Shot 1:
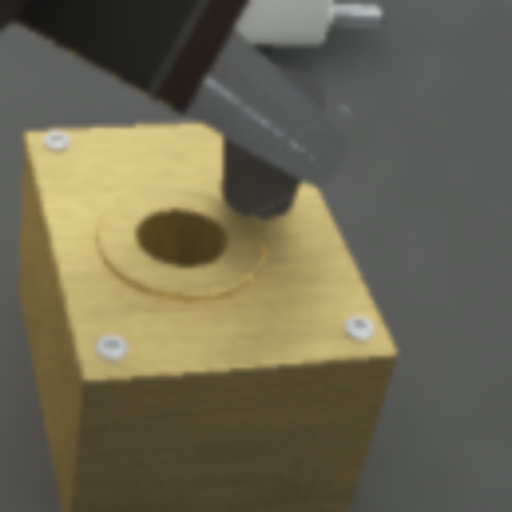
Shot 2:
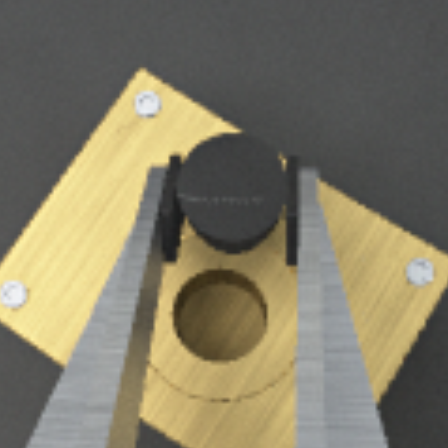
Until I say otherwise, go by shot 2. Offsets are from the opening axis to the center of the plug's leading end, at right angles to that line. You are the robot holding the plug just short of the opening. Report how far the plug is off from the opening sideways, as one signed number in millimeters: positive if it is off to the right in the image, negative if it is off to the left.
+1.9 mm

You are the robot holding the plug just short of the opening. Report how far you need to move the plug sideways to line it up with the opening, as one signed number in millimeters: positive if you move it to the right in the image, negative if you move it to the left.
-1.9 mm

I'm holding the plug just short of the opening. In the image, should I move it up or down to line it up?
down

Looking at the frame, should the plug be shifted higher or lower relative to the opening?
Lower
